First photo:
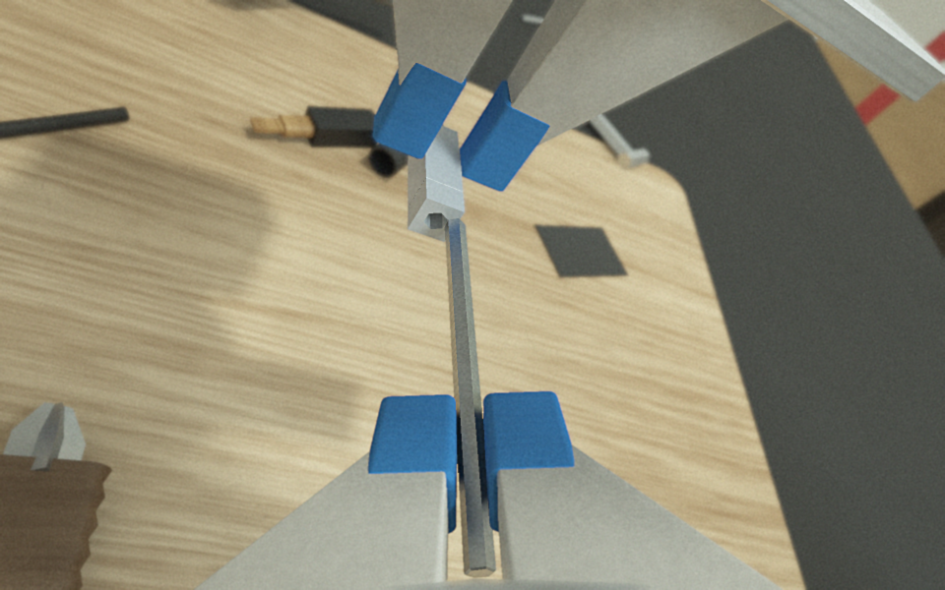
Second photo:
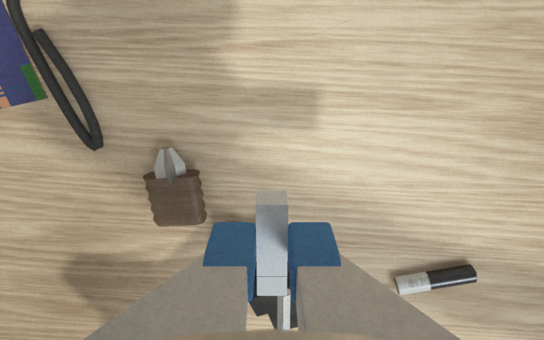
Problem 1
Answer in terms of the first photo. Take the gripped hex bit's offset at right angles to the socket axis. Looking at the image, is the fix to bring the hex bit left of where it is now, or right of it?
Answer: The fix is to bring it left.
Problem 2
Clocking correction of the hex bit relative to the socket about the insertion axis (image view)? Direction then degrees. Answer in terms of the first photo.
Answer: CW 6.9 deg
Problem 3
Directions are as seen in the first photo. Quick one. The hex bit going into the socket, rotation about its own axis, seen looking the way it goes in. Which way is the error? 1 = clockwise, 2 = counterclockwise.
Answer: 2
